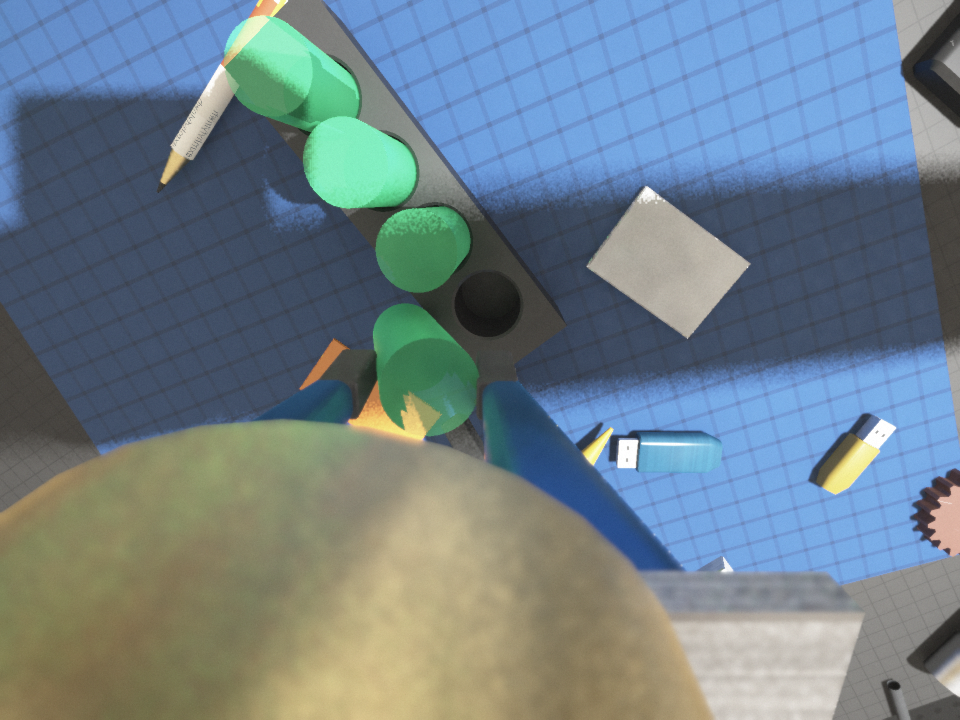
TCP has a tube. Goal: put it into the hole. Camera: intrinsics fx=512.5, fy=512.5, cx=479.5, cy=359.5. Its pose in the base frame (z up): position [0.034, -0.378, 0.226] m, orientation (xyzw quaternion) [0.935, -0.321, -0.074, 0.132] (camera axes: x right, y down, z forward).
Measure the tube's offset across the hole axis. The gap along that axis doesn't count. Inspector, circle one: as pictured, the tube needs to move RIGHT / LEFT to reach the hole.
Right

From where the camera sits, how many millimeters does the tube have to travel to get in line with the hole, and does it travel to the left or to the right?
30.0 mm, to the right

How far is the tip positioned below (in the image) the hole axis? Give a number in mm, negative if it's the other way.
10.0

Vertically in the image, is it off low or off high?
Low

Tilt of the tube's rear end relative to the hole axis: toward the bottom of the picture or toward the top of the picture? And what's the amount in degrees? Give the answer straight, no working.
5 degrees up

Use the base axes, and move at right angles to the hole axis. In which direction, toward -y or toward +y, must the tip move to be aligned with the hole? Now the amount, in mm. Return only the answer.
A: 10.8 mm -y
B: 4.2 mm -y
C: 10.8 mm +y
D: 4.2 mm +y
A

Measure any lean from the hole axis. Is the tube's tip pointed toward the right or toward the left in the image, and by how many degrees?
Toward the left, 16°

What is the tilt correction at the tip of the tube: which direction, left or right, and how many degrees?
Right, 16°

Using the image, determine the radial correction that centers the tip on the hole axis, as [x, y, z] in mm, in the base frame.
[29.7, -10.8, 0.0]

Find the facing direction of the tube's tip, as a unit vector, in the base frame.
[-0.26, 0.10, -0.96]

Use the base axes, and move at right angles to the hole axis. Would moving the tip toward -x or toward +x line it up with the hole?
+x
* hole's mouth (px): (487, 305)
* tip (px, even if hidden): (405, 334)
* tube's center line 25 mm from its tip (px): (411, 347)
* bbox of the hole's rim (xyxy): [454, 272, 520, 337]
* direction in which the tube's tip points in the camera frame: [-0.22, -0.21, 0.95]

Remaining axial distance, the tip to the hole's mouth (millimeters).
Unclear from nearly end-on: roughly 0 to 10 mm. A look from the side would help.
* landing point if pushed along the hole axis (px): (408, 330)
